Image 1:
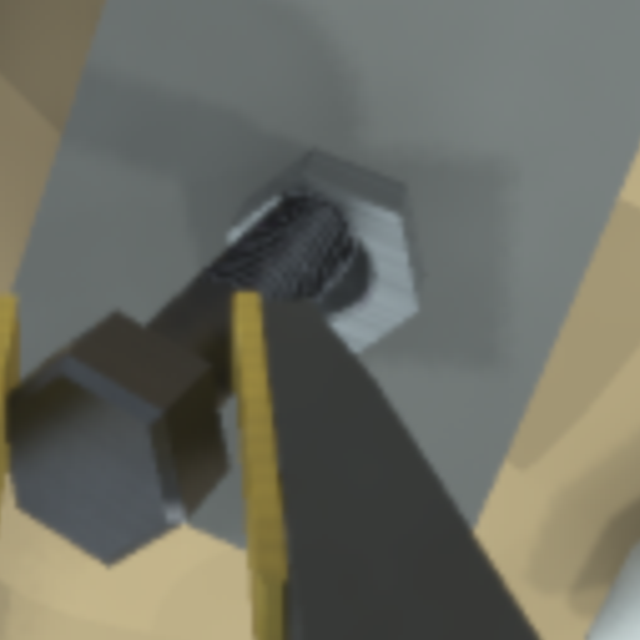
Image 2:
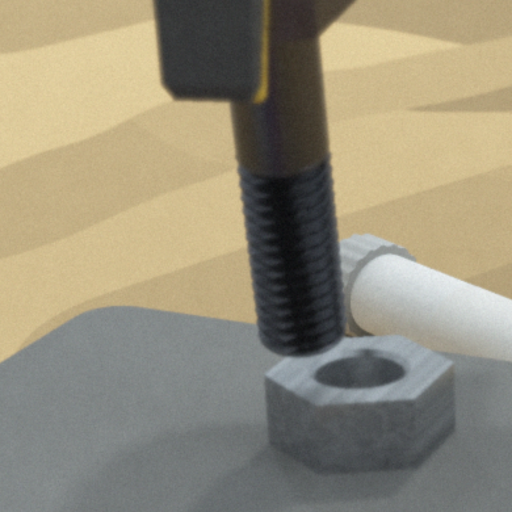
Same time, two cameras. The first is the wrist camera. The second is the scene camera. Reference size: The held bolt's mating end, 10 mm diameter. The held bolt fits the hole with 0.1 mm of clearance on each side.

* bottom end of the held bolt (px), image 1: (313, 234)
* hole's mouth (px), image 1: (322, 271)
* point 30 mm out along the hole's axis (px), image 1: (276, 416)
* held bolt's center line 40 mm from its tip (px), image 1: (131, 418)
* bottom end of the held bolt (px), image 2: (303, 333)
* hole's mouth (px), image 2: (359, 368)
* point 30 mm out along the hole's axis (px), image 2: (347, 103)
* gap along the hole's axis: 4 mm
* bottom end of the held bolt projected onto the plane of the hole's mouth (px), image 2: (305, 369)
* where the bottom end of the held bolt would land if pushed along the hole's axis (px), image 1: (319, 217)
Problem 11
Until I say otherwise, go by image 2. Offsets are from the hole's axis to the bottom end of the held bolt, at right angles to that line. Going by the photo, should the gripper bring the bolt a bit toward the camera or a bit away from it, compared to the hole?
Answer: A bit toward the camera, 1 mm.
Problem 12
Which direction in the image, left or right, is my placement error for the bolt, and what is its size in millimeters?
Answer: Left, 6 mm
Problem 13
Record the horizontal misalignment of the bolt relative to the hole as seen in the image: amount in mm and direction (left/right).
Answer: 6 mm left
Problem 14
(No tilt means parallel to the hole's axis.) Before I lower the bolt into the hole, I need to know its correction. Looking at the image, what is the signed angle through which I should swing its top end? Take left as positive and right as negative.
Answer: -2°
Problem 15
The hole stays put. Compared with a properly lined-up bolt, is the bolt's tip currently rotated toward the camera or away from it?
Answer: The tip is rotated 14° away from the camera.
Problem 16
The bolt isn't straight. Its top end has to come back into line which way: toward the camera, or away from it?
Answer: away
